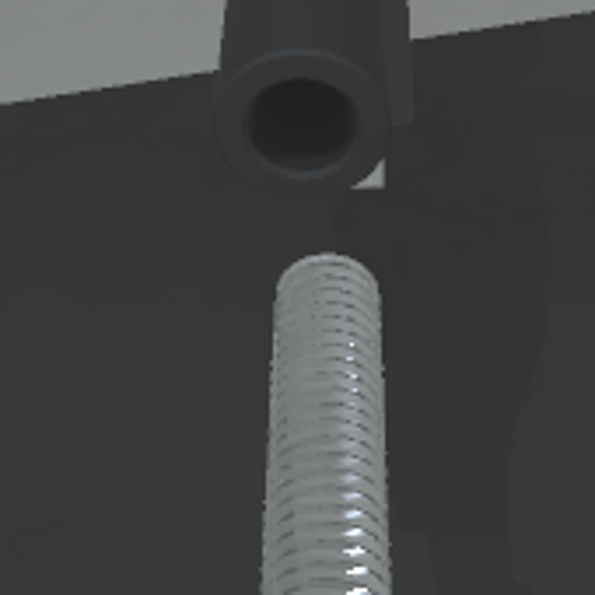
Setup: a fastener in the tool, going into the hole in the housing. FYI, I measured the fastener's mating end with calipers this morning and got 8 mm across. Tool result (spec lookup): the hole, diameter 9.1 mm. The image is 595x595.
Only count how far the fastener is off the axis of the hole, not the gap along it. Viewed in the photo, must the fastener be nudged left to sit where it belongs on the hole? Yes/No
Yes

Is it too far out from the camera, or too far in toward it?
Too far out from the camera, 2.6 mm.
